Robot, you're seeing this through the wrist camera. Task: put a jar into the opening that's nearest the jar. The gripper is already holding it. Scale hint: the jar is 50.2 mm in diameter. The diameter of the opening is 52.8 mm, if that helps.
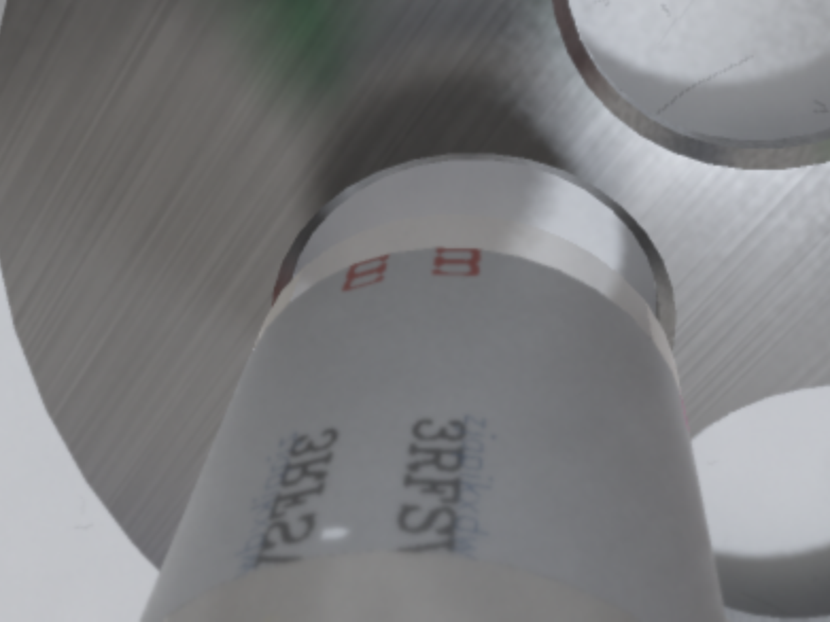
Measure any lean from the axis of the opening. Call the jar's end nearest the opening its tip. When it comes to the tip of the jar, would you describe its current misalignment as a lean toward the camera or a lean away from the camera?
Away
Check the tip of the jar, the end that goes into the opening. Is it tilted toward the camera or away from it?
Away from it
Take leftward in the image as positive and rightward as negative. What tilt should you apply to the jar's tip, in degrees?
3.2°
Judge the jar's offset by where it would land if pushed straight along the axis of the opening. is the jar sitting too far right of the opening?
no
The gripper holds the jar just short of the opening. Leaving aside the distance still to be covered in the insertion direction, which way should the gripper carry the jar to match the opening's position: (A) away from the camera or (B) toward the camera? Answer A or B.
A
